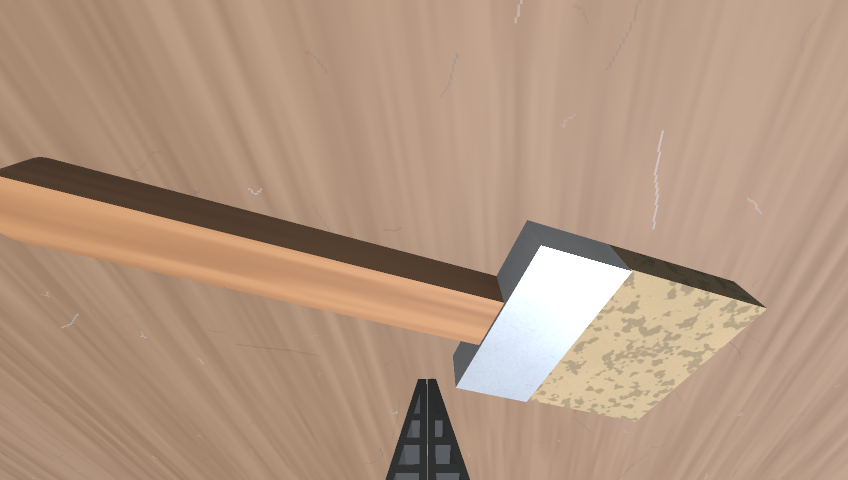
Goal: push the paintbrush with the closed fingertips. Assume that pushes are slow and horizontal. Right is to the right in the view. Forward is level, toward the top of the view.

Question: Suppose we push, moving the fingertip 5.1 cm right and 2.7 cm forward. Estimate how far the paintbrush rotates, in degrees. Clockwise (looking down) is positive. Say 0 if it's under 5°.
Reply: -17

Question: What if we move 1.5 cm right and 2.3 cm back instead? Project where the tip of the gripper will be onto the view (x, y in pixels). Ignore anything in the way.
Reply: [463, 428]

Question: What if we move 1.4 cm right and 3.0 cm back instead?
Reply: [461, 437]
